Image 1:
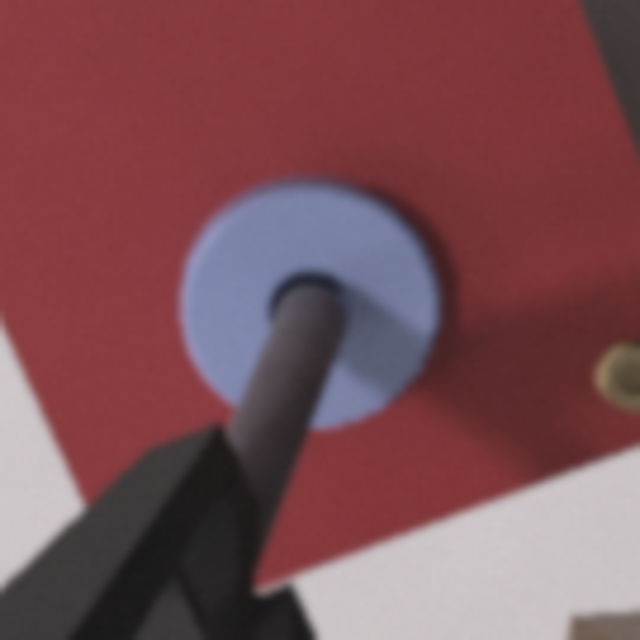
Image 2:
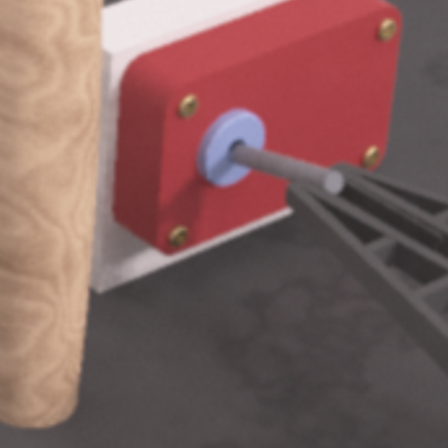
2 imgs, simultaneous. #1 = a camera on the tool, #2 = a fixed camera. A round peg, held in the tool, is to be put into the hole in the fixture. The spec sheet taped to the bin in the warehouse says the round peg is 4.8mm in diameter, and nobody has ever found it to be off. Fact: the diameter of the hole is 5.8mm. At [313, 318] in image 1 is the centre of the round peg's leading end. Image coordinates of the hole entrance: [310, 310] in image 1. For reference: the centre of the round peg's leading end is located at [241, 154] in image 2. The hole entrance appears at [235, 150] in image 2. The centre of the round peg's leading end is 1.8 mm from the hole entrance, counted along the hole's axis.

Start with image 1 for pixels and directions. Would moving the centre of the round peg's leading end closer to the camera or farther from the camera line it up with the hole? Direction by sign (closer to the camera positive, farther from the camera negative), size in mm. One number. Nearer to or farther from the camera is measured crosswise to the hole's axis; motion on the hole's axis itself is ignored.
0.0
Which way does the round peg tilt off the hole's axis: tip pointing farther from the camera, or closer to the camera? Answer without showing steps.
closer
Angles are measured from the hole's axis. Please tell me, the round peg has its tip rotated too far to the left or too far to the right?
Too far to the right.
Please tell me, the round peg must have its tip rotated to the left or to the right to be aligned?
To the left.
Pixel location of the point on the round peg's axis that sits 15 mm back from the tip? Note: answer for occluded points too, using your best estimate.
[264, 441]
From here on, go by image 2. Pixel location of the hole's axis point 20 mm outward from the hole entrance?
[297, 190]
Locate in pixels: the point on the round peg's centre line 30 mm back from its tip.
[322, 179]
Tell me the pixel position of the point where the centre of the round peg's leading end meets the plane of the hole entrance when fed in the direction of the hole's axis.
[235, 151]
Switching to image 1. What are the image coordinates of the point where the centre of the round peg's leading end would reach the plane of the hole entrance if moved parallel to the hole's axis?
[312, 309]
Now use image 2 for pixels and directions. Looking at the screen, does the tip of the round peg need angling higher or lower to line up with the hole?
Higher
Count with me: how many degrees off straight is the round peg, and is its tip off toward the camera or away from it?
16.5 degrees, away from the camera.
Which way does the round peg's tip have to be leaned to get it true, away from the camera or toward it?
Toward
